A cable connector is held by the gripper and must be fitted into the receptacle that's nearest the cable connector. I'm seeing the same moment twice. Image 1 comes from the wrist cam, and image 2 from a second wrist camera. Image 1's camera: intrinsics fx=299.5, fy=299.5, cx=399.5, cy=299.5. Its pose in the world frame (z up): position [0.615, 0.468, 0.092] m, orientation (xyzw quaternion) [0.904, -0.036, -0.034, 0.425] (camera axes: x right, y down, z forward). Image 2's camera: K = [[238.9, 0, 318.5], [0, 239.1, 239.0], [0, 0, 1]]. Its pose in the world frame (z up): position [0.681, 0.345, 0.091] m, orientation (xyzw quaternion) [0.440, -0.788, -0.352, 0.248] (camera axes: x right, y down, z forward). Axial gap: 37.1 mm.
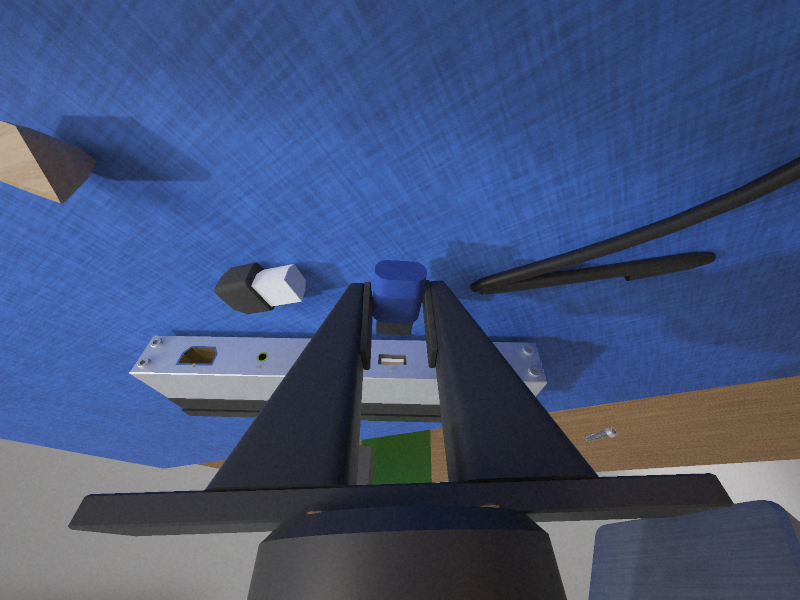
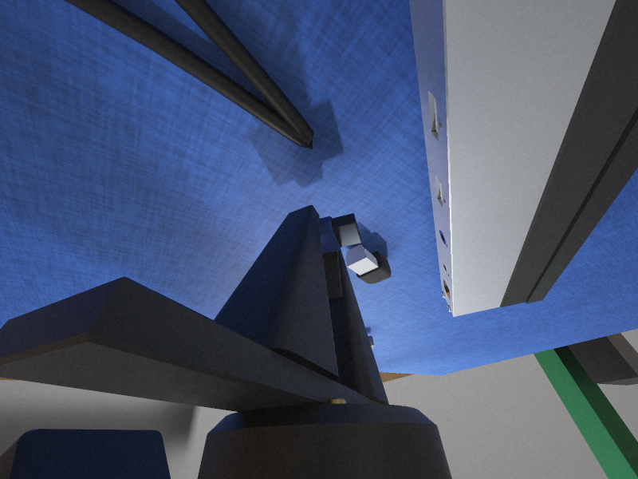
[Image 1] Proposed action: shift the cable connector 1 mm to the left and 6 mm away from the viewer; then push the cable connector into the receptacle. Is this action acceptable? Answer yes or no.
No. Swing the cable connector's back end 6.5° to the left and 2.9° toward the viewer, pivoting on its tip. Roll it 3.3° clockwise, as seen from its back end. Then make that move, and guide it straight in.

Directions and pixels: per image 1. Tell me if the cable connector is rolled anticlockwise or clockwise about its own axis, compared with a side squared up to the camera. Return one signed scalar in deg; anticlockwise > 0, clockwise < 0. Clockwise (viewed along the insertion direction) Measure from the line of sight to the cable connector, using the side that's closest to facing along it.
+6.8

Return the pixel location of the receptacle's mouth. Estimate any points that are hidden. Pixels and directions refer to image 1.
(392, 359)

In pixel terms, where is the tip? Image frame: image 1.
(393, 329)

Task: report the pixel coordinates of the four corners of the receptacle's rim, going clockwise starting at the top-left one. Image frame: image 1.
(378, 354), (406, 354), (406, 365), (377, 364)

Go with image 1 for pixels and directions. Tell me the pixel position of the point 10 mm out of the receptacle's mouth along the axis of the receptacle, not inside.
(391, 349)

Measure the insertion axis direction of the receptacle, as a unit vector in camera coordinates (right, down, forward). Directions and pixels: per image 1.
[0.01, 0.64, 0.77]

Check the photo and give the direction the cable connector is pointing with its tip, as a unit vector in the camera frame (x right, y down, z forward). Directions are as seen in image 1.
[-0.10, 0.68, 0.73]

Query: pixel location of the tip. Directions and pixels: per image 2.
(357, 228)

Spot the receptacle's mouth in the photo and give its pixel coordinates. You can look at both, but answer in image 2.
(439, 192)

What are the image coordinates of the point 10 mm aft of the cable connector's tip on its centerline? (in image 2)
(336, 233)

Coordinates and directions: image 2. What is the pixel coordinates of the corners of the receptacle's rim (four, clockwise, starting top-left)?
(435, 174), (441, 184), (442, 208), (437, 198)

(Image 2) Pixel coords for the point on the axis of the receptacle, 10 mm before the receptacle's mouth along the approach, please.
(415, 200)

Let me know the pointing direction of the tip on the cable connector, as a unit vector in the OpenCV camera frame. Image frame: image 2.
[0.95, -0.21, -0.24]

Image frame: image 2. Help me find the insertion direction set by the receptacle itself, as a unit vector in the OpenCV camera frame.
[0.90, -0.32, -0.28]

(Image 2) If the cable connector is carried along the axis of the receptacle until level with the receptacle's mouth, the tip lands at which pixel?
(444, 197)

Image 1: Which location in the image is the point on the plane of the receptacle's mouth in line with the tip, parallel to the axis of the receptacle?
(395, 369)
